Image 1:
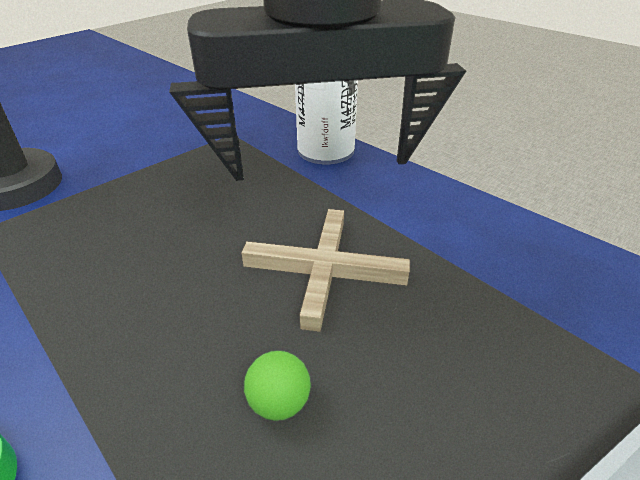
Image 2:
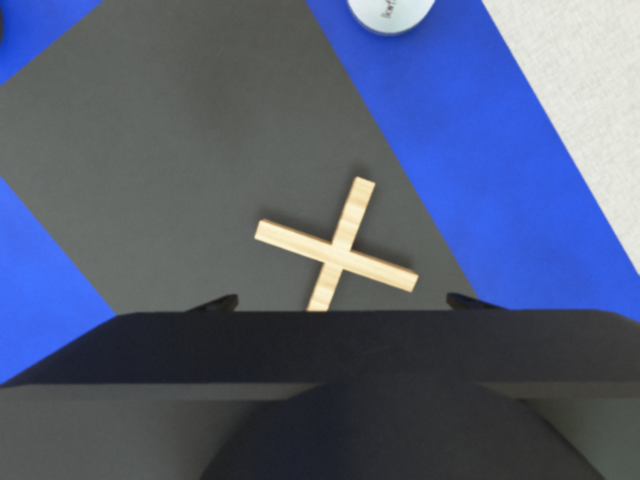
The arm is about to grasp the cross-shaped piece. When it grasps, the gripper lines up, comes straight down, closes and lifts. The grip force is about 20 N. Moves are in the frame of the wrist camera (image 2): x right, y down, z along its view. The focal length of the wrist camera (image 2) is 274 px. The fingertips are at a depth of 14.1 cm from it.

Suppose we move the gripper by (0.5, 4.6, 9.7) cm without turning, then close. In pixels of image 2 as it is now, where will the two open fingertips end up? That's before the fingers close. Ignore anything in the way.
(277, 327) and (400, 326)

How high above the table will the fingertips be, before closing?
0.9 cm

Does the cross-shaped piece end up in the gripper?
No.
